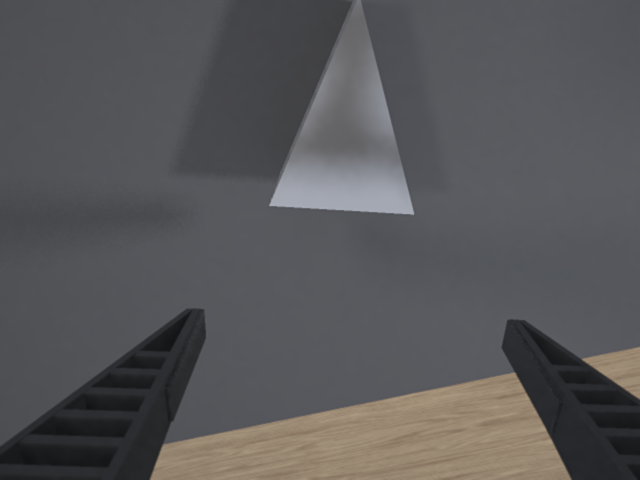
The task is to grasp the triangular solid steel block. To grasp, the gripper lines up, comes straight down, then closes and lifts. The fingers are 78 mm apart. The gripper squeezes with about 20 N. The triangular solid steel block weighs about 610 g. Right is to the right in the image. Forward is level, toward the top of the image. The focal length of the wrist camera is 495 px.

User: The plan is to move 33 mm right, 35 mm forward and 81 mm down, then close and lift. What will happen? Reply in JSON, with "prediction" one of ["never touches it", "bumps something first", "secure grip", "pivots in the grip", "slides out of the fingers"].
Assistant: {"prediction": "bumps something first"}

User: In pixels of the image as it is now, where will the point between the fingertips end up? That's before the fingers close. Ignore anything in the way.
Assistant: (433, 134)

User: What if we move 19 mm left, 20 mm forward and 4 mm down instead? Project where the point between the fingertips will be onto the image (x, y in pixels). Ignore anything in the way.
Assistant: (282, 252)

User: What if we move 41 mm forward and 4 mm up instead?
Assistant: (360, 182)

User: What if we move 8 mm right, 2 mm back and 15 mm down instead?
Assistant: (380, 305)
